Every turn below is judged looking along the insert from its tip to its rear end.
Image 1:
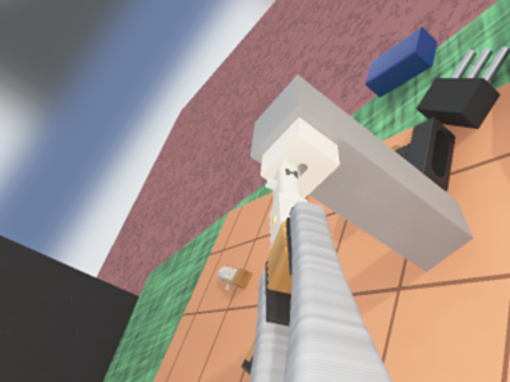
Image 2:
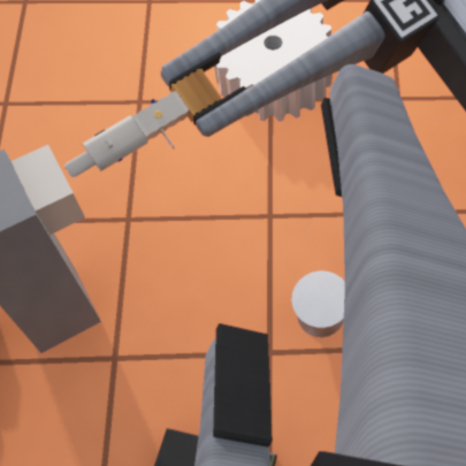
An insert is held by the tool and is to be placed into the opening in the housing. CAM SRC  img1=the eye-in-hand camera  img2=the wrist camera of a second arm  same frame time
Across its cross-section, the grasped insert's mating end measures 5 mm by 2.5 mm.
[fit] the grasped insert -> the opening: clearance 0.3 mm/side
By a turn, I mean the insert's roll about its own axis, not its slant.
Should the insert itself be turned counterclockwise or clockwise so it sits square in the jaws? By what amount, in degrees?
2° counterclockwise
